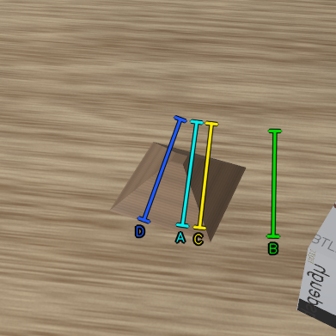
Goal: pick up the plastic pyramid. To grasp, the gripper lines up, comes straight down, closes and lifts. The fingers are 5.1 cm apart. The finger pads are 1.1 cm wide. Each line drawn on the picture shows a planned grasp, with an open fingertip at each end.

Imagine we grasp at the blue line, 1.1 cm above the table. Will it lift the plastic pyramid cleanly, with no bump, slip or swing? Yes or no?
No
